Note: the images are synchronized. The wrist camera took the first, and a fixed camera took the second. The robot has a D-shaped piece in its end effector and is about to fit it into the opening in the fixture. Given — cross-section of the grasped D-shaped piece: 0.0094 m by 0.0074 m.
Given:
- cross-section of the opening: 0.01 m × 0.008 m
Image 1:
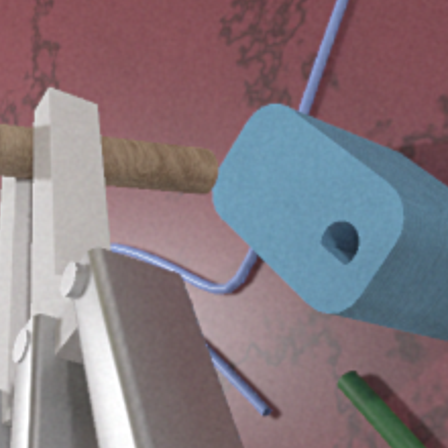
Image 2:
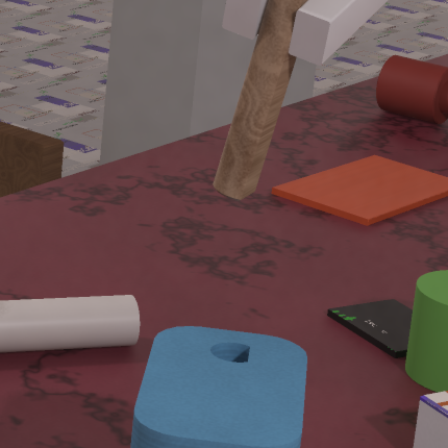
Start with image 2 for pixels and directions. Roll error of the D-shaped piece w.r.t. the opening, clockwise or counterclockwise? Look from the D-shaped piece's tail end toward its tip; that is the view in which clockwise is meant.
Clockwise
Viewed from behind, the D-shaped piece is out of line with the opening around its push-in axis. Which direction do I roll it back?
Counterclockwise
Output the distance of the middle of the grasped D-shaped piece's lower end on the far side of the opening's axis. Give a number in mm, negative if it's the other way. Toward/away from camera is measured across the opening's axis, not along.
-9
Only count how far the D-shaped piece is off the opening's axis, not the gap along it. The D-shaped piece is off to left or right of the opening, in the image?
Left
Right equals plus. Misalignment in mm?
-3 mm
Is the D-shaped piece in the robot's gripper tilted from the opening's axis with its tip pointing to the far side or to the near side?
Far side
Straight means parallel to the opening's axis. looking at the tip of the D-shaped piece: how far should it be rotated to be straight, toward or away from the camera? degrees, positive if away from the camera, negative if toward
-2°
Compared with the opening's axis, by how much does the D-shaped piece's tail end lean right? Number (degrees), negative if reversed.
10
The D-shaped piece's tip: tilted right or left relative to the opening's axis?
Left
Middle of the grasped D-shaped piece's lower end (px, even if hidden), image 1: (205, 171)
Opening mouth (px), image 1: (339, 243)
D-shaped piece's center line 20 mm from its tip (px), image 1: (123, 163)
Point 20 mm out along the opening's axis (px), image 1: (279, 225)
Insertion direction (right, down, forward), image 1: [0.78, 0.27, 0.56]
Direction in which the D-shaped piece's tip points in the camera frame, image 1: [0.86, 0.12, 0.49]
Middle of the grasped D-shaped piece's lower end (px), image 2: (235, 192)
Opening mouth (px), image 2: (234, 352)
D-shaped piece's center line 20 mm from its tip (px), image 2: (263, 99)
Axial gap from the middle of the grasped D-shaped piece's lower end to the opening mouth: 37 mm
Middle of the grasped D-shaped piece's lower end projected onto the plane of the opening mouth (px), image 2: (216, 367)
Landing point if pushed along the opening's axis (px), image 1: (321, 209)
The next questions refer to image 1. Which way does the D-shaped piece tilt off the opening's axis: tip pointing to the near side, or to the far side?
Near side
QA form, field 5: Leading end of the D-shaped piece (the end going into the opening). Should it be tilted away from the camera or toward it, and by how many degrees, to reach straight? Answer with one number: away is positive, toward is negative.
5°
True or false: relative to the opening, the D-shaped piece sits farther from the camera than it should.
True
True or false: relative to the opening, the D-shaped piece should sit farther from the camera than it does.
False
